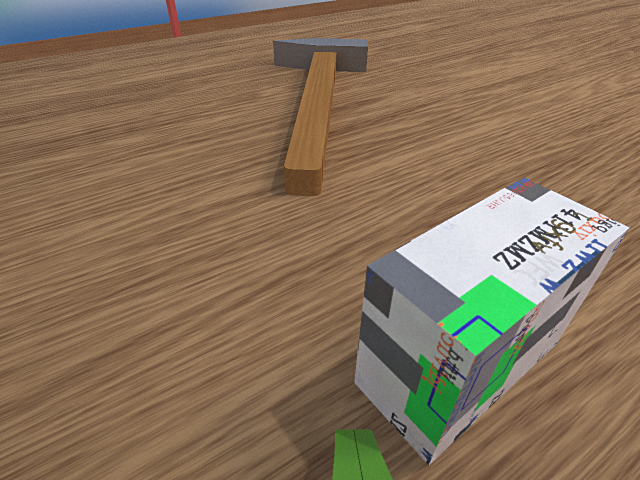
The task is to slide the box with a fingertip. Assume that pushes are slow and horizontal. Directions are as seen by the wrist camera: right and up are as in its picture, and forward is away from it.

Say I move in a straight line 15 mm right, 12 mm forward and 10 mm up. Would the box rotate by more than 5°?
No.

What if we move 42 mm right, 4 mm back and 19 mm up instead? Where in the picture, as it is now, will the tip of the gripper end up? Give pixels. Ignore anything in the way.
(500, 377)
